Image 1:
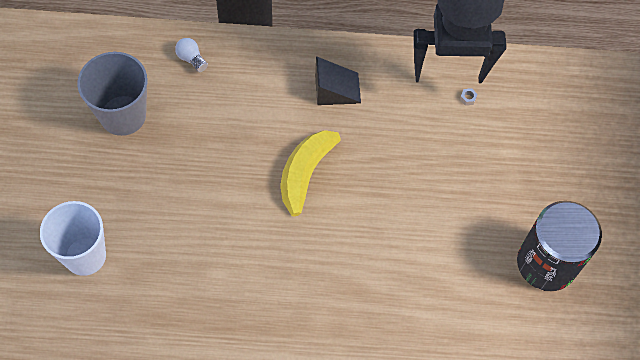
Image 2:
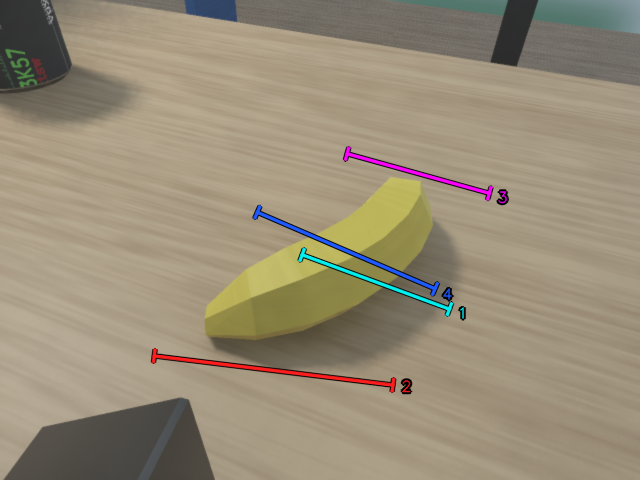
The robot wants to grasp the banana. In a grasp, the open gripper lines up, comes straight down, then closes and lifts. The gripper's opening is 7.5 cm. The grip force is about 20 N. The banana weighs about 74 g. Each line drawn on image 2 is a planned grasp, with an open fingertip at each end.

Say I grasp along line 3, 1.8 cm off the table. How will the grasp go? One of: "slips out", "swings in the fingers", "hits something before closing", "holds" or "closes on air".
closes on air
